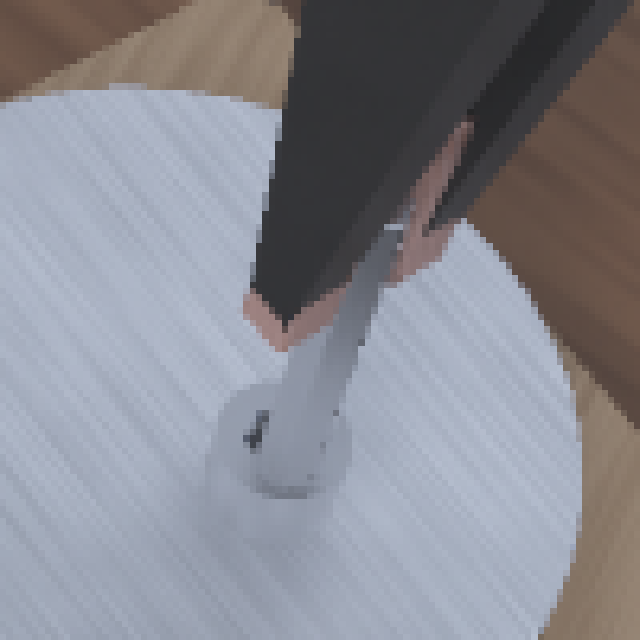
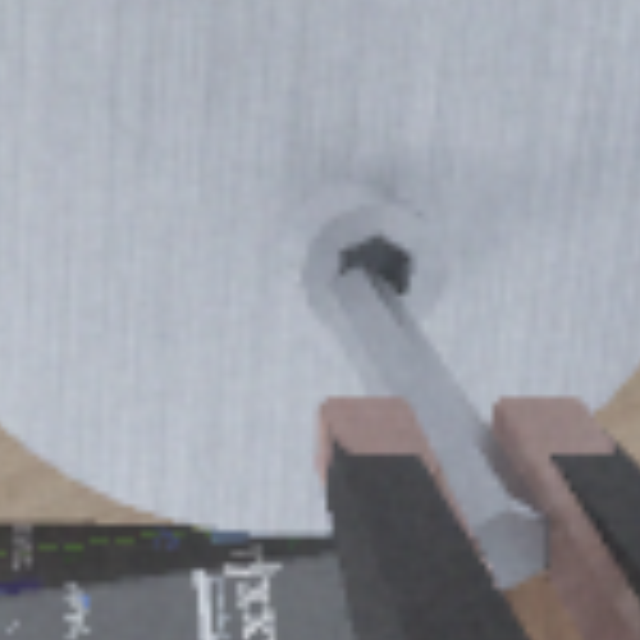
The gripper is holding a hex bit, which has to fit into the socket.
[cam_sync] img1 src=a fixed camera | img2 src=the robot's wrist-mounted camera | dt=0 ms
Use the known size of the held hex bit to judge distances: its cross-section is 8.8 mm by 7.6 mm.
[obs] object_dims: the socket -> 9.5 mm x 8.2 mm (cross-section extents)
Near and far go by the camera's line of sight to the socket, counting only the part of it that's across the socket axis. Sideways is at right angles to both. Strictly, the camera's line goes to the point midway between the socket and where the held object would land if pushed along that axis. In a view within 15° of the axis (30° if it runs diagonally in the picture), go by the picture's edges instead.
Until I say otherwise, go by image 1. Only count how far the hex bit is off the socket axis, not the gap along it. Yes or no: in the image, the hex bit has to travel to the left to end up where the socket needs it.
Yes

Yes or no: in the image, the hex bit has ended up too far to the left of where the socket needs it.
No

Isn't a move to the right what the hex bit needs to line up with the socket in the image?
No

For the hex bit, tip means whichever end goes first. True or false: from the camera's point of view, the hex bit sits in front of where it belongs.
True
